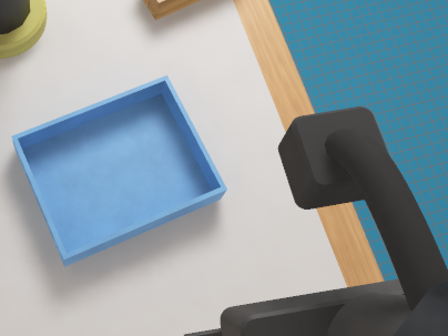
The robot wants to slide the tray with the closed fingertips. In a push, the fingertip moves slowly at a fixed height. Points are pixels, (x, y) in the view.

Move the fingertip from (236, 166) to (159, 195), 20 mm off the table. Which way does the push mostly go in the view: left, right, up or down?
left

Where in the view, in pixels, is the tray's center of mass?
(117, 170)

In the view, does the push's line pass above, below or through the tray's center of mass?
Below it

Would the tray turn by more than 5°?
Yes.
